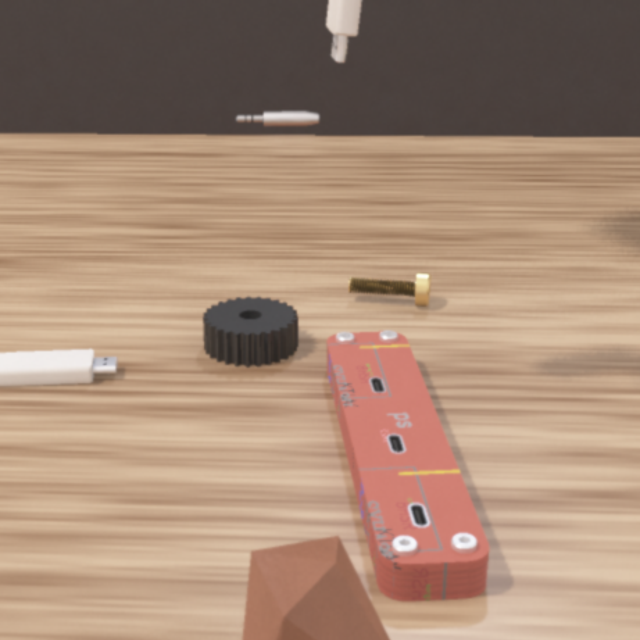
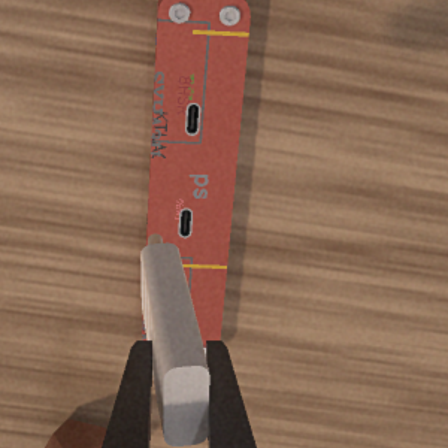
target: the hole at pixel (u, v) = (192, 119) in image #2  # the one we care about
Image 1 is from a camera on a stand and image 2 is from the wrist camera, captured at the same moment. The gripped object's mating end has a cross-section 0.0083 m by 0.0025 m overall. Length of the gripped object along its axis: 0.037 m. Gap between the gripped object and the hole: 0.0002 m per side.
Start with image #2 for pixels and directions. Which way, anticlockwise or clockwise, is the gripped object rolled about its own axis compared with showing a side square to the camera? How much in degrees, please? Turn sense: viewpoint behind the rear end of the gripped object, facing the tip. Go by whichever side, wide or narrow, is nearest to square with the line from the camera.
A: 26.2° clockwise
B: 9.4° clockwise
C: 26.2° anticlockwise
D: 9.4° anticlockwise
B

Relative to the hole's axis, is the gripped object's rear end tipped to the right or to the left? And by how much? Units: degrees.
Right, 6.1°

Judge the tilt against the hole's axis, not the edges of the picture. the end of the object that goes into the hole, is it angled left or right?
left

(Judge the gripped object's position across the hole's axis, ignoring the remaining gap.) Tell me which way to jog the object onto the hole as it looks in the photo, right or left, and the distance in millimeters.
Right, 10 millimeters

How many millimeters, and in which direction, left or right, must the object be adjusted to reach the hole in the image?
10 mm, right

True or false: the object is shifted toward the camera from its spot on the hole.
True

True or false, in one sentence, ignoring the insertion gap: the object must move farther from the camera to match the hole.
True, it must move farther from the camera.
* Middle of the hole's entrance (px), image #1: [377, 385]
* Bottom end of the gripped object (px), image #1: [338, 59]
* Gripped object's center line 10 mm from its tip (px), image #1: [342, 19]
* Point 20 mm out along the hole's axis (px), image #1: [379, 318]
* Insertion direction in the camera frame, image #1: [0.01, 0.91, 0.42]
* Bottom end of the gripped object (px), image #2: [155, 254]
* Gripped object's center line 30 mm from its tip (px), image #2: [179, 371]
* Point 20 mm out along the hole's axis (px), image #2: [196, 149]
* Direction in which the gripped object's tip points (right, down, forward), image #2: [-0.13, -0.37, 0.92]
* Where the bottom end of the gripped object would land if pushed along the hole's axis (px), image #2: [154, 80]
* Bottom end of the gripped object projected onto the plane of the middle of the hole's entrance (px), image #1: [334, 369]

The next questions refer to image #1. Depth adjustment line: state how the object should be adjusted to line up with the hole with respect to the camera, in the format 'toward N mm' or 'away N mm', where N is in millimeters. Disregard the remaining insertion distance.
toward 9 mm

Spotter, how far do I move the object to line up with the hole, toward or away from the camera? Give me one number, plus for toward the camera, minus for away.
+9 mm

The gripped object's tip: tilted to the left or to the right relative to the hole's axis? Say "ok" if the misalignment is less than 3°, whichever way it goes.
Left
